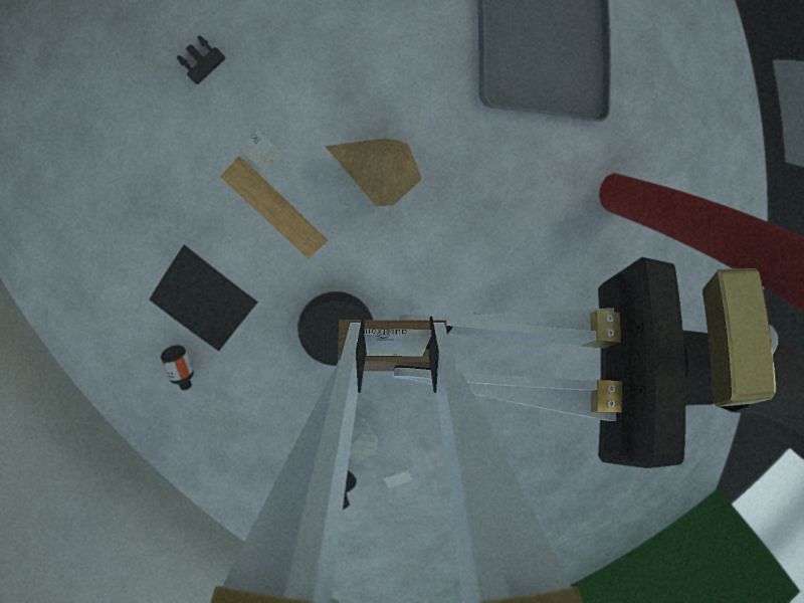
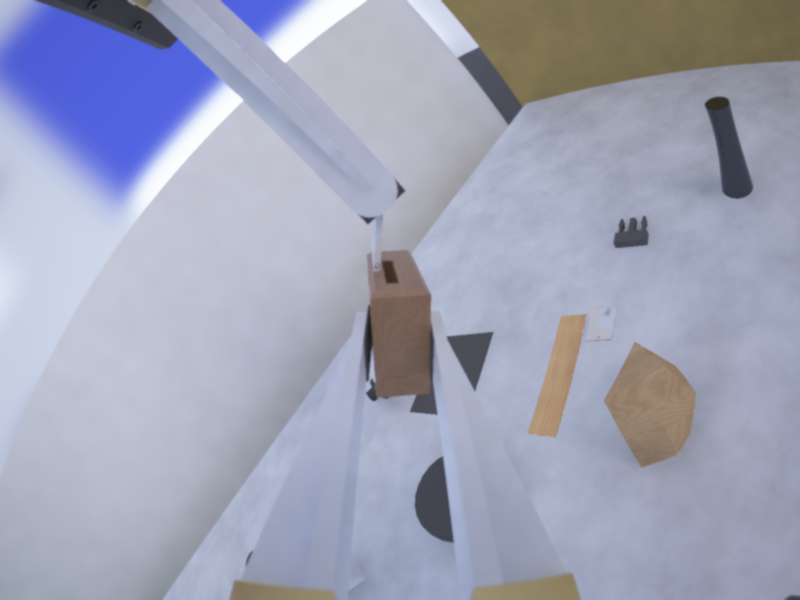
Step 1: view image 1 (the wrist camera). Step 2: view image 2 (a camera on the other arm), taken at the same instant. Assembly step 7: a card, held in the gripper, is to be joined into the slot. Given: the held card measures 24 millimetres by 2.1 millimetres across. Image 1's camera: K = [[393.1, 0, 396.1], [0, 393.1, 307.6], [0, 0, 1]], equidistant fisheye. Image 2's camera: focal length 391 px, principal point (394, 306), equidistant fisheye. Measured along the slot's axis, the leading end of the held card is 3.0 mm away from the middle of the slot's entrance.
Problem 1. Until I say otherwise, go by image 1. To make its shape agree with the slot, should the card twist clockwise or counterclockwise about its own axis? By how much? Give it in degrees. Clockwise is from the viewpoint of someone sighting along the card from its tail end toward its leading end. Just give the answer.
0°
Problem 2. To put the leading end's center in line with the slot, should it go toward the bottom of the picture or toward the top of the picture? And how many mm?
4.9 mm up
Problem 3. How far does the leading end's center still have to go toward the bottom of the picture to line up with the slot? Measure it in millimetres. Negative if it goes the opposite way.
-4.9
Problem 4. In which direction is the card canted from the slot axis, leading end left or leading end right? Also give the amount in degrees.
1° left
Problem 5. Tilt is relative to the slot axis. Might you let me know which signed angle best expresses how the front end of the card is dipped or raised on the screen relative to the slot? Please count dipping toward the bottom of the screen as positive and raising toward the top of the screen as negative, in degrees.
+5°
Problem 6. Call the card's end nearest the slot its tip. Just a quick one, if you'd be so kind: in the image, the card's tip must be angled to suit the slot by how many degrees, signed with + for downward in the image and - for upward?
-5°
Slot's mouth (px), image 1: (401, 344)
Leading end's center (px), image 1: (394, 353)
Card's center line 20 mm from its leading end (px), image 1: (396, 341)
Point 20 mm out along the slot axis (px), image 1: (403, 334)
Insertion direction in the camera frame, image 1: [-0.02, 0.27, 0.96]
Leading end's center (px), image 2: (375, 261)
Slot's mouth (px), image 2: (389, 270)
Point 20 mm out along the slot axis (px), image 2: (387, 215)
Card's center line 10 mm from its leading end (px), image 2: (376, 234)
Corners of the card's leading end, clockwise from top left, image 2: (371, 251), (376, 251), (380, 272), (373, 272)
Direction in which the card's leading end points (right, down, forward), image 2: [-0.06, 0.91, 0.42]
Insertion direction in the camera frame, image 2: [0.03, 0.92, 0.40]
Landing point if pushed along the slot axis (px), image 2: (375, 268)
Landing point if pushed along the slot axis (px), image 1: (394, 354)
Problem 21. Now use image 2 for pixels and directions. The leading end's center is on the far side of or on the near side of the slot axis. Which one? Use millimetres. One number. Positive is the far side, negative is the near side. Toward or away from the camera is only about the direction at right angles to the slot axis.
+2.8
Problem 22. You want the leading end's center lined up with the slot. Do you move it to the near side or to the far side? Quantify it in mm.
2.8 mm to the near side
